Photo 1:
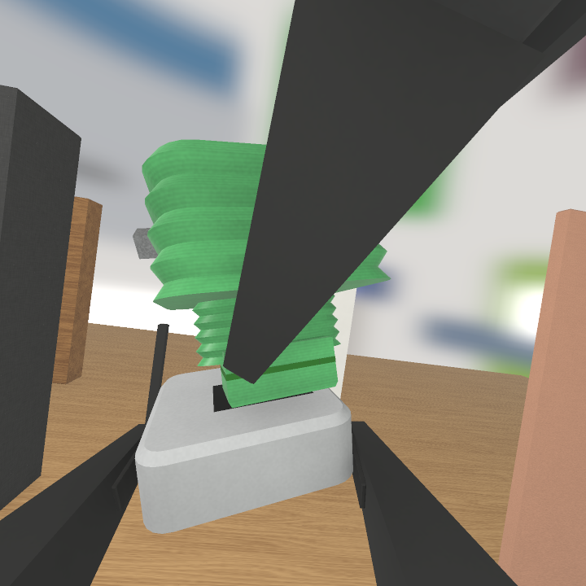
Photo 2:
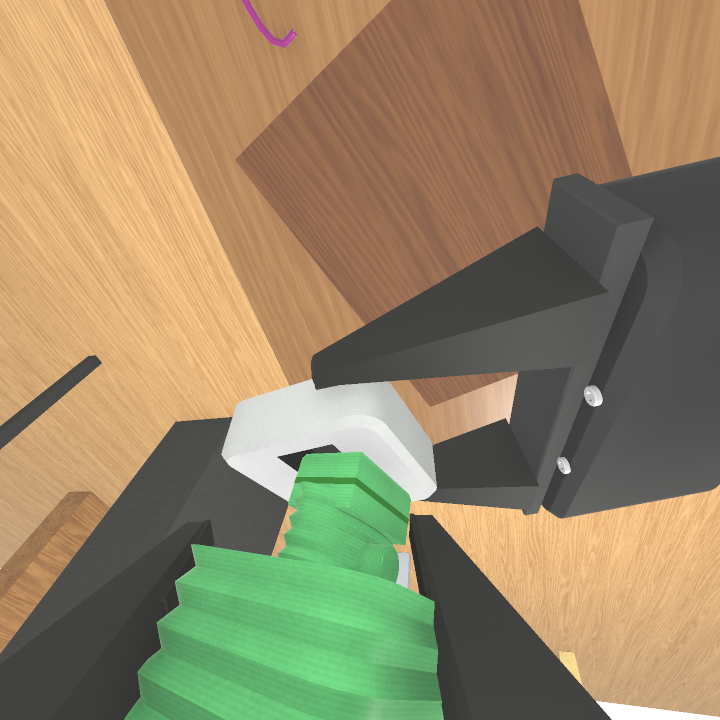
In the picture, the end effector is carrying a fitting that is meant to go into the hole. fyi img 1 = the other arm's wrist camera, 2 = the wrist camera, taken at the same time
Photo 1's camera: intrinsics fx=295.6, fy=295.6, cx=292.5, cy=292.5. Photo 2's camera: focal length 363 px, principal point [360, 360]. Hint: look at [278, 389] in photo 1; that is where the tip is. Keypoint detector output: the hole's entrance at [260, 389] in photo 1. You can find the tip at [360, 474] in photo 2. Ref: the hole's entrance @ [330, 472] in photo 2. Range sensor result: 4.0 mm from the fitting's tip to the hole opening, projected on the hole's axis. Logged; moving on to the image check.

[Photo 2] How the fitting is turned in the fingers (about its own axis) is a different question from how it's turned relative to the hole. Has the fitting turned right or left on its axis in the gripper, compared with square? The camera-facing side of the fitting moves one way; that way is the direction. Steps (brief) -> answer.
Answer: Across its tip, its midline runs from [335, 474] to [387, 474]
Square in the fingers, that would run from [330, 468] to [390, 481]
So it's rolled about 29° left
Answer: Left
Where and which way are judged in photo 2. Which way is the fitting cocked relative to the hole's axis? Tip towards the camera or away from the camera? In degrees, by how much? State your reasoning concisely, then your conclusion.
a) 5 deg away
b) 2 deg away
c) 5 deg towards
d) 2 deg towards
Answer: If it were straight, the fitting would be seen about 66° from end-on
It's seen about 71° from end-on
Its back end leans 71 - 66 = 5° away from the camera, so its tip points towards the camera
Answer: c
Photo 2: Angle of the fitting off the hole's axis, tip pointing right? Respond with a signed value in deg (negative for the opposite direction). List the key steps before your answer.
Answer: Tip at [360, 474]
30 mm back along its center line: [330, 614]
If it were straight, that would be at [355, 616]
The difference has a component of 24.4 px left
At about 4.87 px/mm, that's 24.4 / 4.87 = 5.0 mm
Its back end leans asin(5.0 / 30) = 10° that way, so its tip points right
Answer: 10
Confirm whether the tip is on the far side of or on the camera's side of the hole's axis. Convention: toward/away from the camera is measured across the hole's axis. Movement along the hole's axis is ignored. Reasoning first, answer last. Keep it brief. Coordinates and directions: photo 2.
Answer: Photo 2: tip at [360, 474], hole at [330, 472]
Photo 1: tip at [278, 389], hole at [260, 389]
Let g be the gap along the axis, d the offset away from photo 2's camera, and s the offset to the right in photo 2
s ≈ 8.0 mm
In photo 2 it looks 0.1 mm out along the axis: 0.91 g + 0.41 d - 0.02 s = 0.1
In photo 1 it looks 4.6 mm across the axis (right is positive): -0.92 d - 0.38 s = 4.6
Solving: g = 4.0 mm, d = -8.3 mm
Answer: Camera's side
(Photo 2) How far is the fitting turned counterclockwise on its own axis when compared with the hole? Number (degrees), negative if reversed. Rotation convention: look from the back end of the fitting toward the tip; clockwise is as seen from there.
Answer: 3
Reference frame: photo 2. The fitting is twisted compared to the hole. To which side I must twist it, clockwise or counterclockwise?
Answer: Clockwise
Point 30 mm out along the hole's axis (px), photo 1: [252, 289]
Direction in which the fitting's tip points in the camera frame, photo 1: [0.12, 0.99, -0.07]
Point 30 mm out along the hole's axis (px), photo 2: [319, 598]
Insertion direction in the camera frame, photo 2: [0.03, -0.74, 0.67]
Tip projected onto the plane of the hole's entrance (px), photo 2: [360, 460]
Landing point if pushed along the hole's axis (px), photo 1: [279, 404]
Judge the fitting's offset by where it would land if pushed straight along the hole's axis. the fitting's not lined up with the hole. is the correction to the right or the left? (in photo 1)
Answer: to the left
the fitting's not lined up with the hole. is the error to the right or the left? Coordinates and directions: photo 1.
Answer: to the right
